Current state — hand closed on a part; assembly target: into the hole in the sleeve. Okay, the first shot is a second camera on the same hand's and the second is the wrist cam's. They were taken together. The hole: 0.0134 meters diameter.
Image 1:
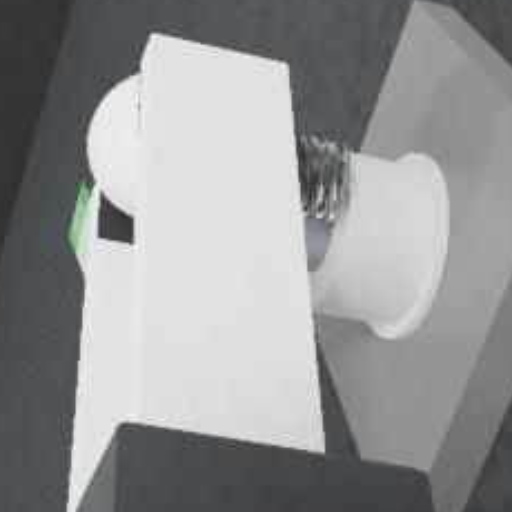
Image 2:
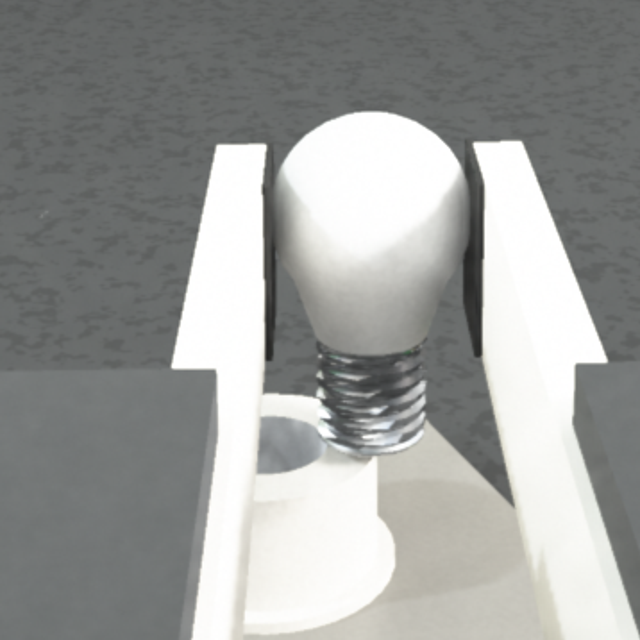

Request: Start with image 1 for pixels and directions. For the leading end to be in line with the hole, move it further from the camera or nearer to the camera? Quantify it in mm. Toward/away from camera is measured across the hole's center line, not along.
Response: Further, 9.2 mm
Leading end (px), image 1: (335, 181)
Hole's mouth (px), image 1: (317, 228)
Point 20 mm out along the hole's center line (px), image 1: (189, 202)
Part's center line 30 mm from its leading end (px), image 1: (131, 139)
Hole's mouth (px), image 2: (266, 444)
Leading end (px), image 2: (371, 432)
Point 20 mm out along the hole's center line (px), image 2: (262, 274)
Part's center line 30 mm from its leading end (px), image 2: (370, 171)
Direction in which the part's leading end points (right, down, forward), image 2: [0.00, 0.96, 0.27]
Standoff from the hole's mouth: 1.8 mm
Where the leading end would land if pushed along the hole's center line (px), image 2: (371, 447)
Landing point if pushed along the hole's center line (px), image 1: (347, 184)
